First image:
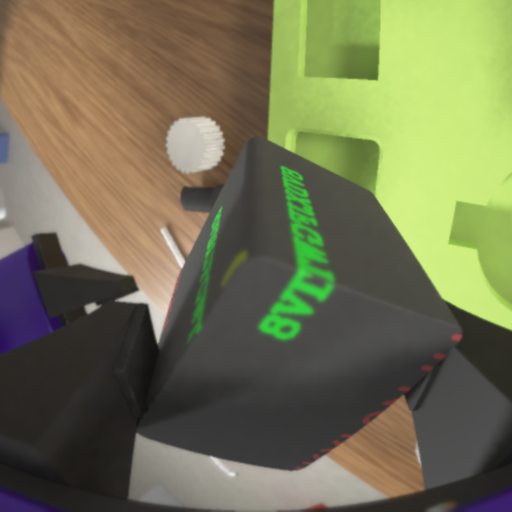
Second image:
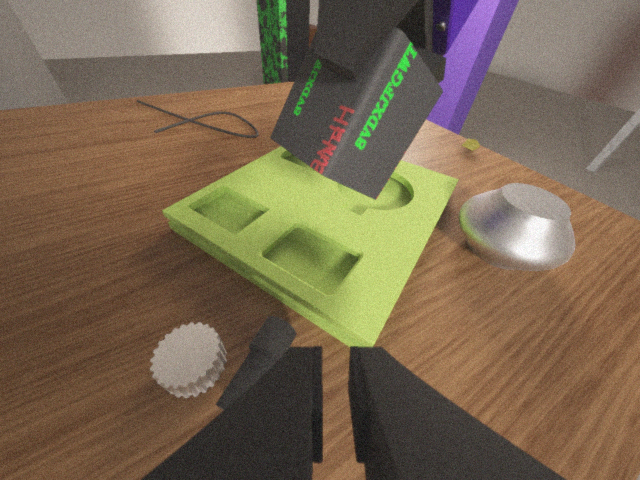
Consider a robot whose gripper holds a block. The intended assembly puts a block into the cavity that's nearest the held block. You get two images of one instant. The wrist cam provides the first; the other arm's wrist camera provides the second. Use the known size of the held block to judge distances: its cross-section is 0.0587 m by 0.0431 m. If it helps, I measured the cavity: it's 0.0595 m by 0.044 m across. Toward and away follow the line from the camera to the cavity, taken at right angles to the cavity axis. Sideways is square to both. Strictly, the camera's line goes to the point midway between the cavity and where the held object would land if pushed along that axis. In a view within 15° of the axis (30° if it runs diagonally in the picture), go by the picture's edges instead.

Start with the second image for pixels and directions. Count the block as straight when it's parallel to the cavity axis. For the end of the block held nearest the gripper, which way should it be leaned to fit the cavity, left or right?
left
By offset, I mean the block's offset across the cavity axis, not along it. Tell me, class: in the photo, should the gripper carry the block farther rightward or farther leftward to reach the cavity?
It should carry it farther leftward.
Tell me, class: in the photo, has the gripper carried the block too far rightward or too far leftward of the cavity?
It has carried it too far rightward.
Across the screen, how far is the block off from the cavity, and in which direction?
2.8 mm to the right
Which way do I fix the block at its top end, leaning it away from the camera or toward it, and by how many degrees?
Toward the camera, 25°
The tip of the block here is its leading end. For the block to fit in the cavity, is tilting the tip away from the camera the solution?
Yes
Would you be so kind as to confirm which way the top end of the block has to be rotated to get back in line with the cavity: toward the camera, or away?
Toward
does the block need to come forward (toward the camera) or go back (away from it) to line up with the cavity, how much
forward, 6.7 mm
